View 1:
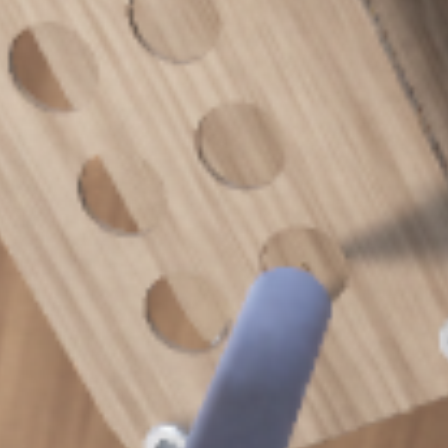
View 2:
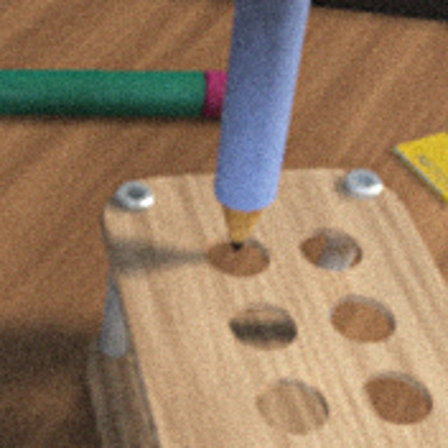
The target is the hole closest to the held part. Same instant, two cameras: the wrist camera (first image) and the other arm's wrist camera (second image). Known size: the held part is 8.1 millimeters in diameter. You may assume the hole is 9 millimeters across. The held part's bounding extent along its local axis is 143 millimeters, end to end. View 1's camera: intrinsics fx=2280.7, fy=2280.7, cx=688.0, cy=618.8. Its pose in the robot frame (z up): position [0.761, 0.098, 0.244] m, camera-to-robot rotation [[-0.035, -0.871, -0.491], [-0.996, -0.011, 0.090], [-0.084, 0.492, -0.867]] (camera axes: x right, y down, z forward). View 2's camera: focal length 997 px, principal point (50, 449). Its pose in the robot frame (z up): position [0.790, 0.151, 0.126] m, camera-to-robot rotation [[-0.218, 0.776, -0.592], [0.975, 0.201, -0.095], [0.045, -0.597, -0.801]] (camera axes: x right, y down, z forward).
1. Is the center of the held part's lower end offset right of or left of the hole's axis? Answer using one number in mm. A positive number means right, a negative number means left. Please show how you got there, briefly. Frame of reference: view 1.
Leading end at (304, 267), hole at (304, 269)
Gap along the axis ≈ 1.2 mm
Pushed straight in, it lands at (307, 262)
Its miss has a component of 3.6 px right
Scale that way ≈ 9.83 px/mm
Offset = 3.6 / 9.83 = 0.4 mm
Answer: 0.4
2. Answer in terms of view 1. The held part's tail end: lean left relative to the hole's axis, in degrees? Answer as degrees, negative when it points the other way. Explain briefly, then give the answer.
Leading end at (304, 267)
30 mm back along its center line: (255, 397)
If it were straight, that would be at (226, 388)
The difference has a component of 28.1 px right
At about 11.14 px/mm, that's 28.1 / 11.14 = 2.5 mm
Its tail end leans asin(2.5 / 30) = 5° that way, so its leading end points left
Answer: -5
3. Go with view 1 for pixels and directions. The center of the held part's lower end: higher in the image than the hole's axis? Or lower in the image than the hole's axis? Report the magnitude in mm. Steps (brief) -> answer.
Leading end at (304, 267), hole at (304, 269)
Gap along the axis ≈ 1.2 mm
Pushed straight in, it lands at (307, 262)
Its miss has a component of 6.4 px up in the image
Scale that way ≈ 9.49 px/mm
Offset = 6.4 / 9.49 = 0.7 mm
Answer: Higher, 0.7 mm
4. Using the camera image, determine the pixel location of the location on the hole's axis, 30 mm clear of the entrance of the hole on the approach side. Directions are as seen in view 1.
(226, 390)
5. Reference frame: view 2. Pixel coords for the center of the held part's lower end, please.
(236, 250)
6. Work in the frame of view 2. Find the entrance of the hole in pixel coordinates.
(237, 254)
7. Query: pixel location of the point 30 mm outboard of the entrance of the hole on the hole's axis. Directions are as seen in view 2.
(288, 57)
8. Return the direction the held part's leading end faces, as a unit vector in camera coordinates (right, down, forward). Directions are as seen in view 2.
[0.03, 0.63, 0.77]
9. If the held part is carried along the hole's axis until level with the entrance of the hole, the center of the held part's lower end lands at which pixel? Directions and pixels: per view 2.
(234, 257)
